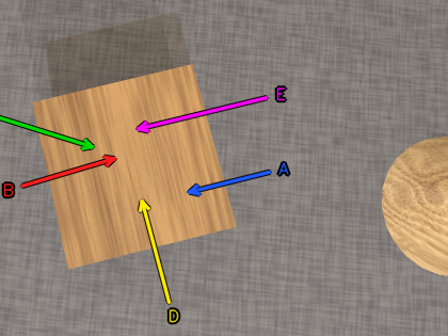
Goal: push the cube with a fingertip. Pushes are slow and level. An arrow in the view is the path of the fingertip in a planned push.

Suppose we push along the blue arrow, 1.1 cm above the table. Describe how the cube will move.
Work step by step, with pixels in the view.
The push goes from (269, 172) to (189, 191).
In the view, it goes mostly left.
The center of mass is at (132, 168).
The push's line passes below the center of mass.
Pushing left, below the center of mass, turns it clockwise.
Answer: It slides, and turns clockwise by about 20° (seen from above).
